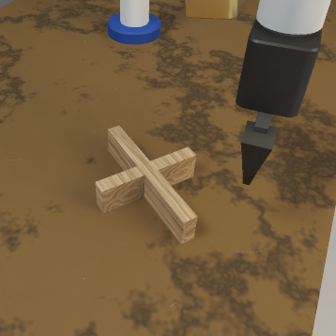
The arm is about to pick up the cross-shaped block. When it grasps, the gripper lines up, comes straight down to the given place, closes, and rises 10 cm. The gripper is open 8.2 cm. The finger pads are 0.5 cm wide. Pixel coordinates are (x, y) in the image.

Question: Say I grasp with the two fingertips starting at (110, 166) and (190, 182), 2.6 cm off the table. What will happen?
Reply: It's held firmly, and lifts cleanly.
